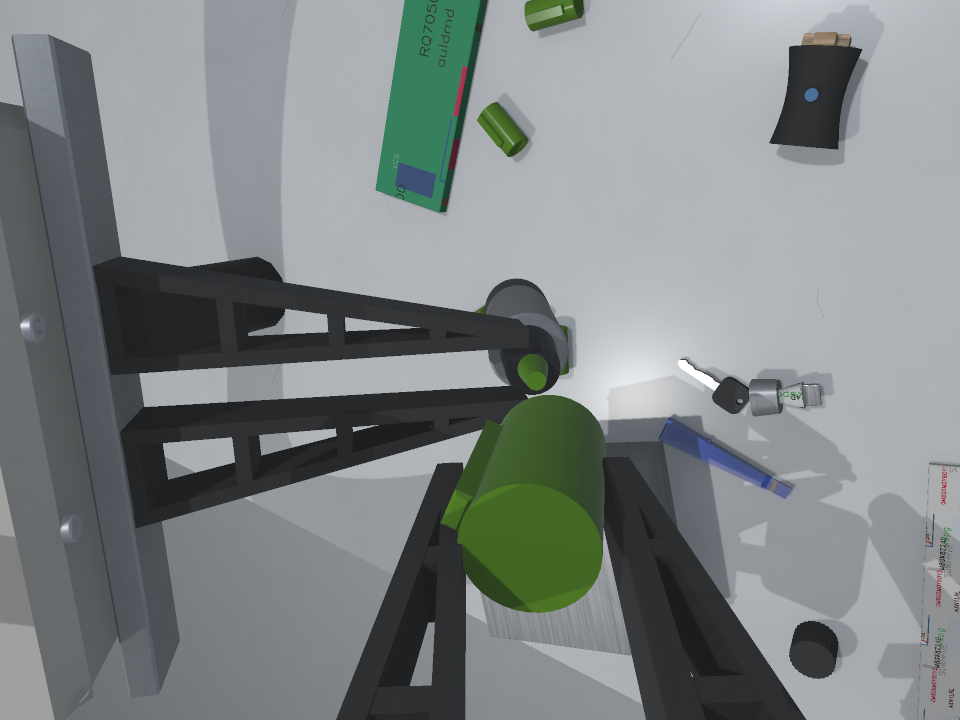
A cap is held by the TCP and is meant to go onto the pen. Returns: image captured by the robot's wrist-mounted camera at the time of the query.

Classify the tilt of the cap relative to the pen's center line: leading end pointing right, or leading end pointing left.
Right
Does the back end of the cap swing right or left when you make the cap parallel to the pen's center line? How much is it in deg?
11° right
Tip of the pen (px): (536, 381)
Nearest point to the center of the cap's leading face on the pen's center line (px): (548, 422)
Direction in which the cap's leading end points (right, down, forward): [0.18, -0.29, 0.94]
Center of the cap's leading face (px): (550, 445)
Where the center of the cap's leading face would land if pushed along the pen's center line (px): (538, 400)
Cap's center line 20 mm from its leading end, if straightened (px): (566, 501)
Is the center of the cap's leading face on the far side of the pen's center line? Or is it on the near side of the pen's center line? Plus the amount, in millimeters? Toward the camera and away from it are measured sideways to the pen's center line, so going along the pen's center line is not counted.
4 mm to the far side
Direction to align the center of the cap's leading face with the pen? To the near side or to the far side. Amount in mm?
4 mm to the near side
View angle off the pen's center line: 17°
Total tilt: 11°
